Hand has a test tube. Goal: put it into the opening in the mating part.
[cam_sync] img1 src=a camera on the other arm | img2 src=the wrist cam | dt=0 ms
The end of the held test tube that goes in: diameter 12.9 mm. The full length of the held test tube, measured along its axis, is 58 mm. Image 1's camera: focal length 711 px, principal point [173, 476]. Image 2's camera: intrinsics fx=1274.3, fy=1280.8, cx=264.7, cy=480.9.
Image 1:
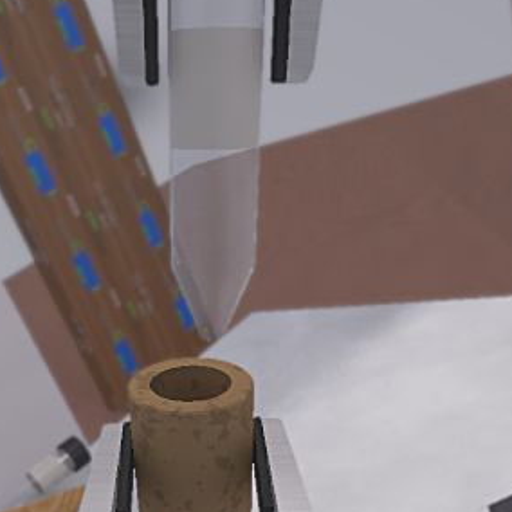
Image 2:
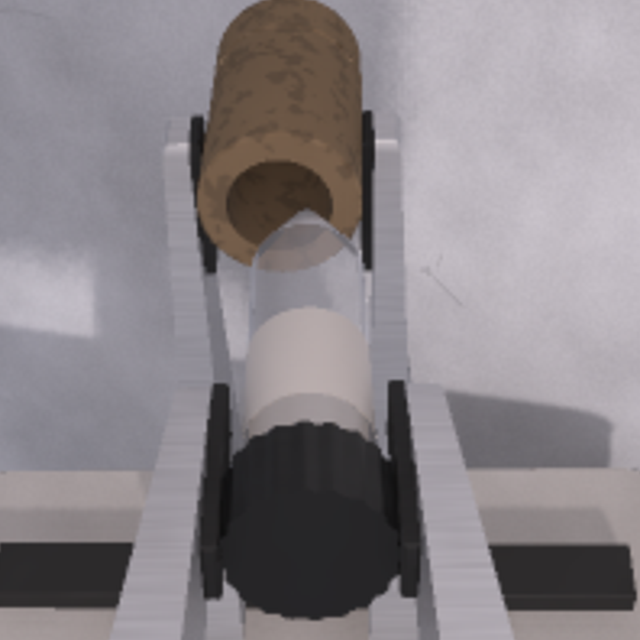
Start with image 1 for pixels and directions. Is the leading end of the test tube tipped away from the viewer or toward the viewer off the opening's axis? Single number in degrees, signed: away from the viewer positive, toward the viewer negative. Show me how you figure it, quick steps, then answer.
If it were straight, the test tube would be seen about 67° from end-on
It's seen about 73° from end-on
Its tail end leans 73 - 67 = 6° away from the viewer, so its leading end points toward the viewer
Answer: -6

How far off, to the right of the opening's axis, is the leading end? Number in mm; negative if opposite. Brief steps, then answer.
Leading end at [211, 338], opening at [190, 382]
Gap along the axis ≈ 6.7 mm
Pushed straight in, it lands at [212, 375]
Its miss has a component of 22.2 px to the right
Scale that way ≈ 6.01 px/mm
Offset = 22.2 / 6.01 = 3.7 mm
Answer: 3.7

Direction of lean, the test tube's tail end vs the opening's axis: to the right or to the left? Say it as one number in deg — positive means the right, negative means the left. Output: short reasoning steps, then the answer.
Leading end at [211, 338]
30 mm back along its center line: [214, 133]
If it were straight, that would be at [208, 135]
The difference has a component of 6.5 px to the right
At about 7.1 px/mm, that's 6.5 / 7.1 = 0.9 mm
Its tail end leans asin(0.9 / 30) = 2° that way, so its leading end points to the left
Answer: 2

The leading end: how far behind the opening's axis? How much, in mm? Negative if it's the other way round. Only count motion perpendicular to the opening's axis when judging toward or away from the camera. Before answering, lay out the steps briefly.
Image 1: leading end at [211, 338], opening at [190, 382]
Image 2: leading end at [306, 221], opening at [279, 206]
Let g be the gap along the axis, d the offset away from image 1's camera, and s the offset to the right in image 1
s ≈ 3.7 mm
In image 1 it looks 7.1 mm out along the axis: 0.9 g + 0.44 d - 0.01 s = 7.1
In image 2 it looks 1.6 mm out along the axis: 0.57 g - 0.82 d - 0.07 s = 1.6
Solving: g = 6.7 mm, d = 2.4 mm
Answer: 2.4
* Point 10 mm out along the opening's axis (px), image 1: [188, 325]
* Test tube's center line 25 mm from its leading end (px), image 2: [308, 341]
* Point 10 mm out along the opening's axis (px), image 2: [276, 254]
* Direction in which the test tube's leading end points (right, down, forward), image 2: [0.02, -0.66, 0.75]
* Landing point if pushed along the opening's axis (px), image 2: [308, 190]

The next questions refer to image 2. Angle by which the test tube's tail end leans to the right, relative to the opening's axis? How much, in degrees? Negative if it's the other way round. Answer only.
1
